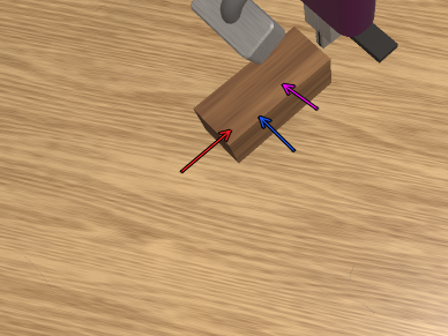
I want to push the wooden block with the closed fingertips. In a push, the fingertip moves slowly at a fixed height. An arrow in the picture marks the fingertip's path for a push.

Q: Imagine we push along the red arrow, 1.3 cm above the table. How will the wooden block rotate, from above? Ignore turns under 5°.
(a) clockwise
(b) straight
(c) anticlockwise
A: b
